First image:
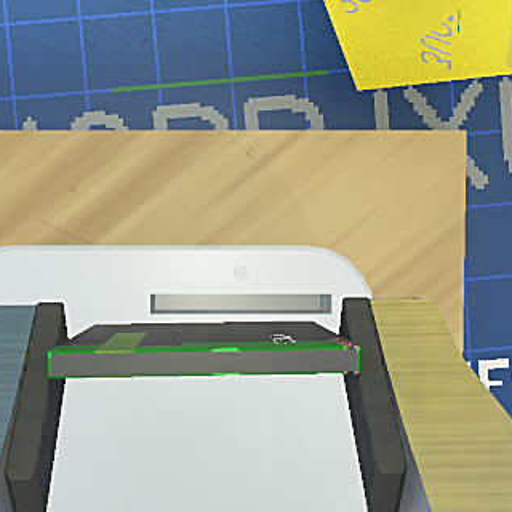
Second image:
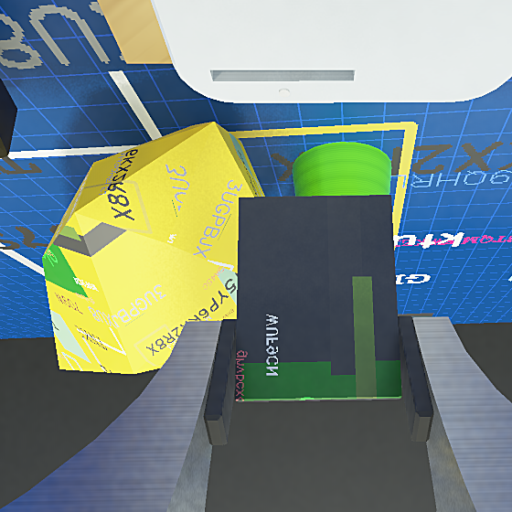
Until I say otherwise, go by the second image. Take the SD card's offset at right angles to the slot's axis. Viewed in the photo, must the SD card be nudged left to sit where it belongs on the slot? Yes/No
Yes

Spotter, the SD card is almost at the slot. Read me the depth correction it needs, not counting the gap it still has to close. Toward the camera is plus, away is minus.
-2.0 mm

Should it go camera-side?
No.

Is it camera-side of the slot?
Yes.
